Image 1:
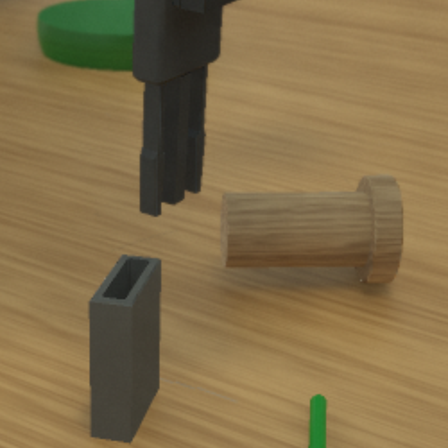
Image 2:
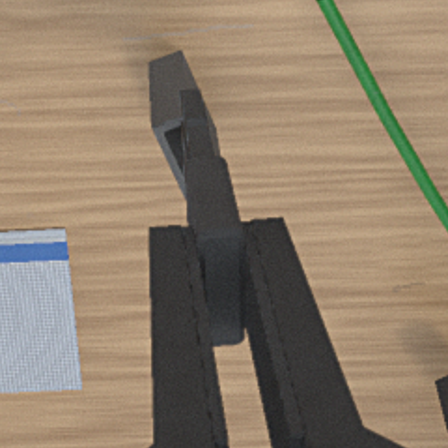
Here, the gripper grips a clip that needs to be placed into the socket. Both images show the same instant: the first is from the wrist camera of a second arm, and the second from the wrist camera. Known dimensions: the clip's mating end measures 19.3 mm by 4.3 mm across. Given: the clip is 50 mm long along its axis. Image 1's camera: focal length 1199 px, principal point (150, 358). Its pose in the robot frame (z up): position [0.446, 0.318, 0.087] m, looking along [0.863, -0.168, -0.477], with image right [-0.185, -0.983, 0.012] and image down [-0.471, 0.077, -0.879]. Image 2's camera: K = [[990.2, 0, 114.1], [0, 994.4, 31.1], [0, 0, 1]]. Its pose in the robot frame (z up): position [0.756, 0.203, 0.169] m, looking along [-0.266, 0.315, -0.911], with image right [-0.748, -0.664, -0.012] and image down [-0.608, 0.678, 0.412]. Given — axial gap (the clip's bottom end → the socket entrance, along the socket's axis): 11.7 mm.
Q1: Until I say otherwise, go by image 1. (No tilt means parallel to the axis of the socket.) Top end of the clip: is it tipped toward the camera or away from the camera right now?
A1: toward
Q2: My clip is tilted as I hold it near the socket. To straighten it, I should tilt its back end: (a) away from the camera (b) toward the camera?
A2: a
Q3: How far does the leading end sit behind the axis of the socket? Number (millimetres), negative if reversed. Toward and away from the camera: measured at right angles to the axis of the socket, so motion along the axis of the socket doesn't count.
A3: 13
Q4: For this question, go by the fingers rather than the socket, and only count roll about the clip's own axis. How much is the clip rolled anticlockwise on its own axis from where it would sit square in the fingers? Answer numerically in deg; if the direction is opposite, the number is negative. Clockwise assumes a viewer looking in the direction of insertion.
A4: 0
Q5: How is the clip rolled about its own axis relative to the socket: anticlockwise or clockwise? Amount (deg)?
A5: Clockwise, 20 degrees
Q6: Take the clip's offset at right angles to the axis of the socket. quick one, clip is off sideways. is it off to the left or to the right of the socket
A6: to the right
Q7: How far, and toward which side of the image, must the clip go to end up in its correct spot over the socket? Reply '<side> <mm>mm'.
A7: left 9mm
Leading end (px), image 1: (170, 201)
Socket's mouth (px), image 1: (126, 278)
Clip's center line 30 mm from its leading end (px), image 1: (177, 61)
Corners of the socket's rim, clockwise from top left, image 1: (127, 257), (150, 260), (125, 299), (101, 296)
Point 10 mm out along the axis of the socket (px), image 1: (126, 233)
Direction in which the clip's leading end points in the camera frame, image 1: [-0.03, 0.86, 0.51]
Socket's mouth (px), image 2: (190, 165)
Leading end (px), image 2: (191, 127)
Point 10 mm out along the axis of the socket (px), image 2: (193, 190)
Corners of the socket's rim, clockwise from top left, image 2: (162, 132), (184, 124), (217, 196), (196, 204)
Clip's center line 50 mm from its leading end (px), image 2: (222, 292)
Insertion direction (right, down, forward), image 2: [0.01, -0.41, 0.91]
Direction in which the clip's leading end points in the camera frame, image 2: [-0.03, -0.43, 0.90]
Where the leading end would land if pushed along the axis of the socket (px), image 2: (187, 99)
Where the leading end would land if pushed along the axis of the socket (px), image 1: (169, 252)
